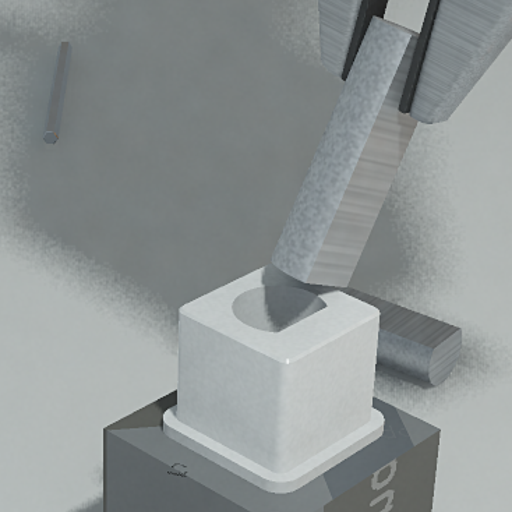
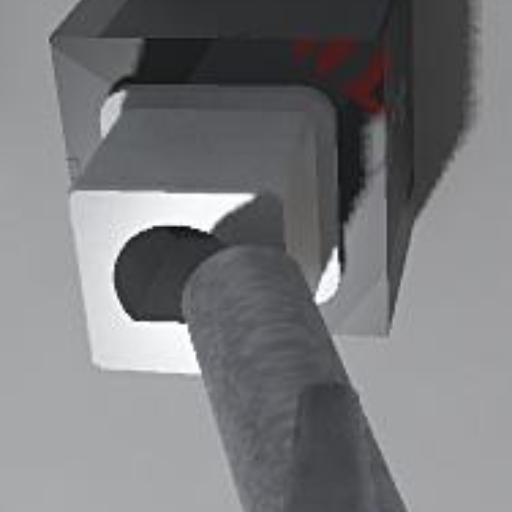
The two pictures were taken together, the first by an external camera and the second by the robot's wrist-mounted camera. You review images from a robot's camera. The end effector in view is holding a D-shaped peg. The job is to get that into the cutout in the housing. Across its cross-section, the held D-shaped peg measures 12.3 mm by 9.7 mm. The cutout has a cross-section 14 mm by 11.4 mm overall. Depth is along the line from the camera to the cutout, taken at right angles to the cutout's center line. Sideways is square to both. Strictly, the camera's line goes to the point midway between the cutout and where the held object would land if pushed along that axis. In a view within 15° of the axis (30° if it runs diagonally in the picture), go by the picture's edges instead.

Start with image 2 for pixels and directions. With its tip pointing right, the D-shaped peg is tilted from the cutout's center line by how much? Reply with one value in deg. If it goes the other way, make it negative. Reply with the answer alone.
-23.7
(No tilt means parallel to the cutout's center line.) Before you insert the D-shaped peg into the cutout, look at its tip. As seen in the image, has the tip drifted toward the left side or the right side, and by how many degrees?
The left side, 23.7 degrees
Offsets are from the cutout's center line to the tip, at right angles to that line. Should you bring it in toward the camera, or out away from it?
Out away from it
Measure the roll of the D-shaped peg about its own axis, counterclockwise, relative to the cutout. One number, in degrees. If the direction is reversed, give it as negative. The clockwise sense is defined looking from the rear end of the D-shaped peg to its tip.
-3.3
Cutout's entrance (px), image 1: (280, 308)
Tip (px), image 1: (309, 275)
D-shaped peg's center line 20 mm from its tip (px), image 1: (362, 150)
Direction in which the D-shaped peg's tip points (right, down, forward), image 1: [-0.39, 0.90, 0.19]
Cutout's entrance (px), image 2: (181, 286)
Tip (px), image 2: (244, 297)
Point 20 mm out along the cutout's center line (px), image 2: (127, 401)
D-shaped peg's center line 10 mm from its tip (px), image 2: (267, 360)
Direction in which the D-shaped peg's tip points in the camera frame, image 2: [-0.21, -0.61, 0.76]
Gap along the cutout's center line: 0.0027 m
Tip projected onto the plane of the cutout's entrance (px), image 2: (249, 283)
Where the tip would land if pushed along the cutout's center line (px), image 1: (308, 291)
